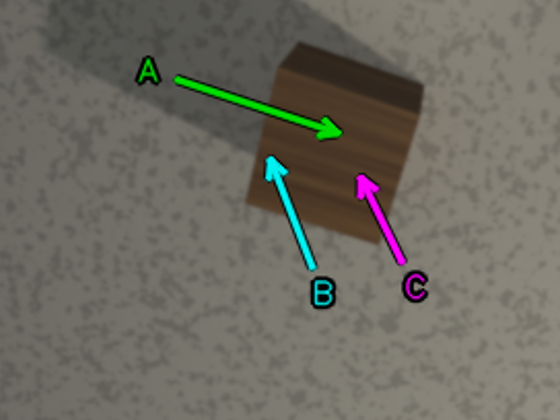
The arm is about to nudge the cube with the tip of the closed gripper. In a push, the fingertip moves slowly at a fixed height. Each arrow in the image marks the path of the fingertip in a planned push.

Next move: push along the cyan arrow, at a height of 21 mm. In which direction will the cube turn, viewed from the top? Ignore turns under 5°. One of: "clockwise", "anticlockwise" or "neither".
clockwise

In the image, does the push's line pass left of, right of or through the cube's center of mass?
Left of it

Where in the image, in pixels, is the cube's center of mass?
(338, 141)

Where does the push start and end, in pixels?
From (312, 267) to (270, 160)
